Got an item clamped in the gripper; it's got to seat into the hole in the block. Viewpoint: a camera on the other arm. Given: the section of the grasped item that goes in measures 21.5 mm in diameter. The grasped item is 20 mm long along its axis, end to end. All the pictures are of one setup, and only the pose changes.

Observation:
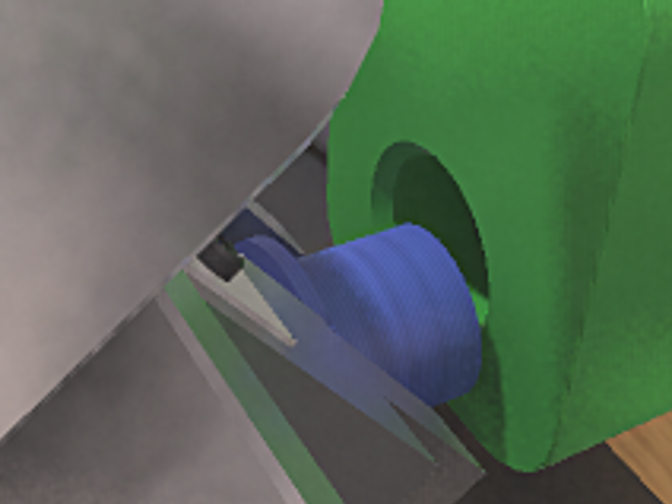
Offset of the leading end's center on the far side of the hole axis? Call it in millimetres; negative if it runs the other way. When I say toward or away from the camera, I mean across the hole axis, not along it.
-0.2

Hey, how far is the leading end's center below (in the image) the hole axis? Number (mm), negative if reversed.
7.4

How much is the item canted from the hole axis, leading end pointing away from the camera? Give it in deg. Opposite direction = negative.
0

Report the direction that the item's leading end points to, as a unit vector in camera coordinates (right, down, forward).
[0.87, -0.29, 0.40]

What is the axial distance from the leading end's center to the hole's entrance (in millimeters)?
2.4 mm

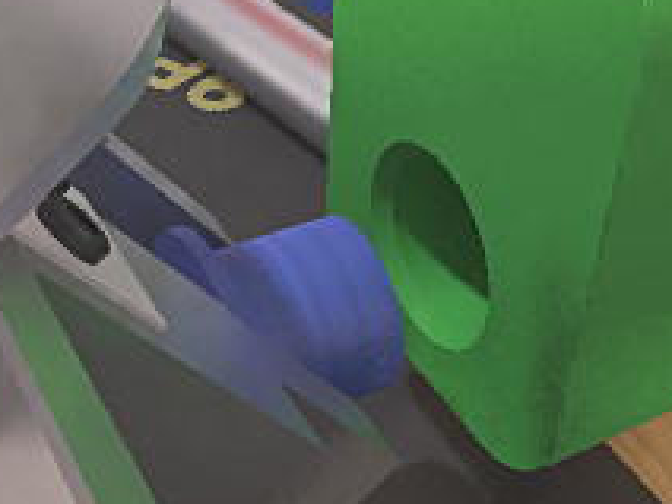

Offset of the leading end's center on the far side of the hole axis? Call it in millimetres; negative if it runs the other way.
2.9

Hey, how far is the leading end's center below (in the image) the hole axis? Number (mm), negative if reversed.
3.6

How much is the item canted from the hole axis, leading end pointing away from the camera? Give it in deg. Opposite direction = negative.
0

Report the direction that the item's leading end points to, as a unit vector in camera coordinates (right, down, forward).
[0.87, -0.29, 0.40]

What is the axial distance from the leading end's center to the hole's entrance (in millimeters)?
9.8 mm
